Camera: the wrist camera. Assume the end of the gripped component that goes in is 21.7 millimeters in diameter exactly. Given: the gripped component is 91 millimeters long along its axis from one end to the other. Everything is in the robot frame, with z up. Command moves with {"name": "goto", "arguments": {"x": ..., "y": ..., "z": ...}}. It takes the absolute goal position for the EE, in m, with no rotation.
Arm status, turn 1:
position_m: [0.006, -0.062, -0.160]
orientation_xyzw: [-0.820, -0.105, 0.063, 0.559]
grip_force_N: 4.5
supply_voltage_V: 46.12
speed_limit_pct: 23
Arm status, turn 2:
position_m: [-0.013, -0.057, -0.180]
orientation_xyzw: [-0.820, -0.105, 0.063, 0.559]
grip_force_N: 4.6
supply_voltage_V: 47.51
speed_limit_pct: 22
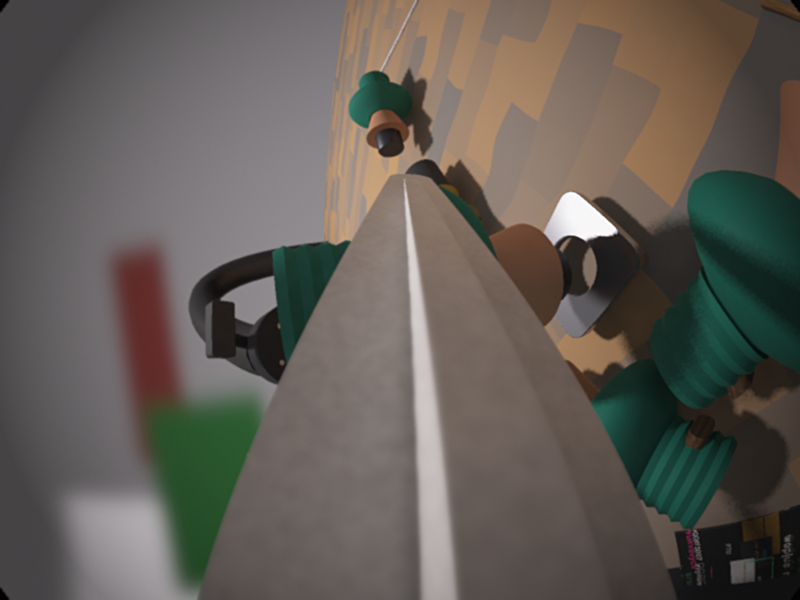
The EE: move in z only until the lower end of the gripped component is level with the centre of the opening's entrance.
{"name": "goto", "arguments": {"x": -0.013, "y": -0.057, "z": -0.194}}

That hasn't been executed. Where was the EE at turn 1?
[0.006, -0.062, -0.160]
